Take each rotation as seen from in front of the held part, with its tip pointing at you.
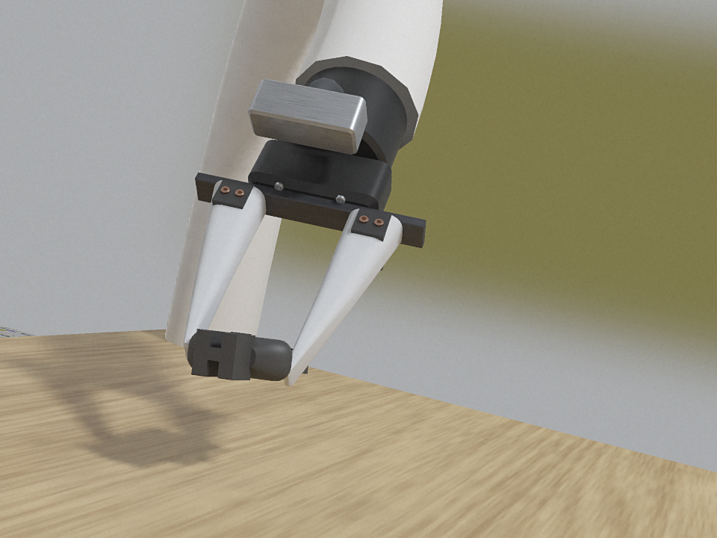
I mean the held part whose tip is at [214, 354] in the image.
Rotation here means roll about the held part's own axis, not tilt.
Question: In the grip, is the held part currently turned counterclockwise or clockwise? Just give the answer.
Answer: Counterclockwise
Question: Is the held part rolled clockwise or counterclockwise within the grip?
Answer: Counterclockwise
